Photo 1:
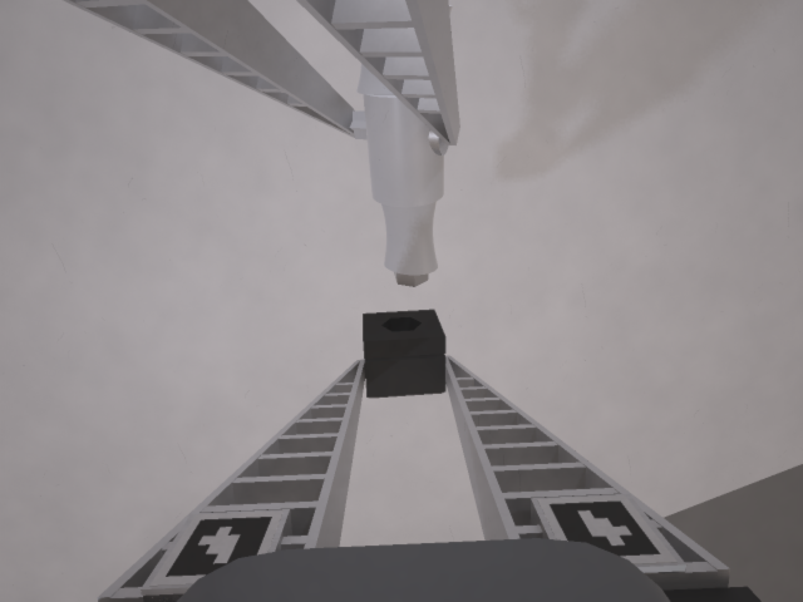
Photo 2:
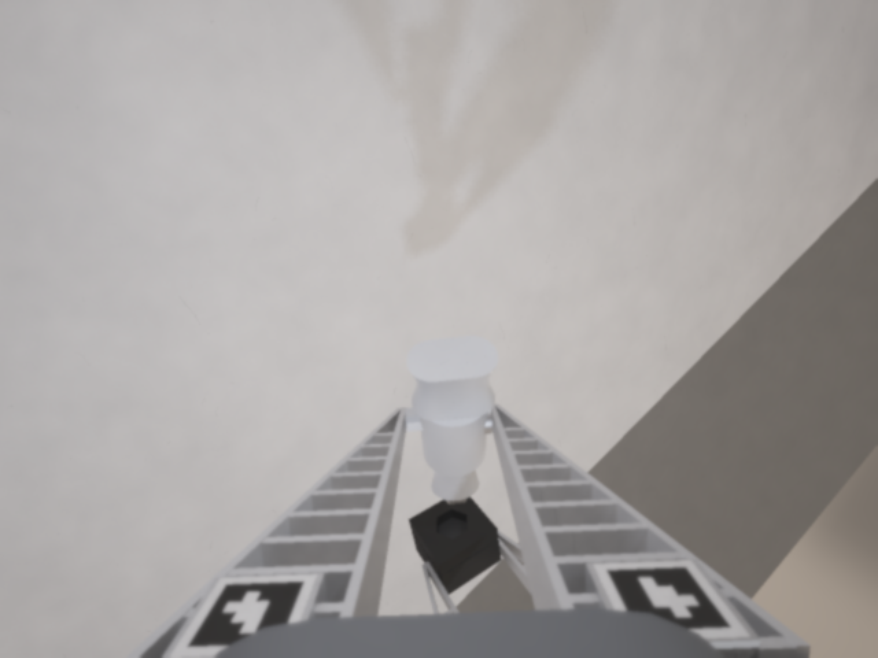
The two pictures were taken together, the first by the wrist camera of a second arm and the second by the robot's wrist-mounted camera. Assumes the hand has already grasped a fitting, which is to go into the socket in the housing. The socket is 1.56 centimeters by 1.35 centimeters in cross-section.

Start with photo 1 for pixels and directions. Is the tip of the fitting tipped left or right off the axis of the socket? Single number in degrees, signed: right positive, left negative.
+1
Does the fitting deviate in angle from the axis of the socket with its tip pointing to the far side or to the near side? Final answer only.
Far side
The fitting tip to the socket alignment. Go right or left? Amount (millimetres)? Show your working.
Tip at (411, 277), socket at (401, 324)
Gap along the axis ≈ 18.2 mm
Pushed straight in, it lands at (412, 323)
Its miss has a component of 10.9 px right
Scale that way ≈ 2.63 px/mm
Offset = 10.9 / 2.63 = 4.1 mm
=> 4.1 mm left
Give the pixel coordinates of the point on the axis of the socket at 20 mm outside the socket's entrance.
(399, 273)
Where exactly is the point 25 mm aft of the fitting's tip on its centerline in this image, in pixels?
(408, 214)
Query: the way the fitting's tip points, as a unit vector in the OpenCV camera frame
[0.05, 0.82, 0.57]
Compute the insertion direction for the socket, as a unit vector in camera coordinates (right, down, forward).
[0.03, 0.94, 0.34]
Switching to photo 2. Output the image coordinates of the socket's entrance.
(451, 523)
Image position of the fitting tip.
(455, 490)
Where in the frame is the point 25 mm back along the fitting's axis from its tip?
(454, 459)
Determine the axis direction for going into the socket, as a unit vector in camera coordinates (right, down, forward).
[0.13, 0.85, 0.51]
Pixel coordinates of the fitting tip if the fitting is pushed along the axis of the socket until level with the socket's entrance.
(460, 519)
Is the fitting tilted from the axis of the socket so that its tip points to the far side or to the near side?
Far side
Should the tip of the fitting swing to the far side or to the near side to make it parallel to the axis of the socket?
Near side
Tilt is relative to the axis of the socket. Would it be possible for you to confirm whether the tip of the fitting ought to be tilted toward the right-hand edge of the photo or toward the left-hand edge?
It ought to be tilted toward the right-hand edge.
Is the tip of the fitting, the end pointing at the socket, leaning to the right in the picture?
No
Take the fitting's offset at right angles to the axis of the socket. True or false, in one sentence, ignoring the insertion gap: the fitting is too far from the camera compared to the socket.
True, it is too far from the camera.
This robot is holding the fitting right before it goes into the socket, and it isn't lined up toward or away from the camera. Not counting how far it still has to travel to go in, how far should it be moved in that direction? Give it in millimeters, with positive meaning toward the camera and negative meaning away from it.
+1.5 mm
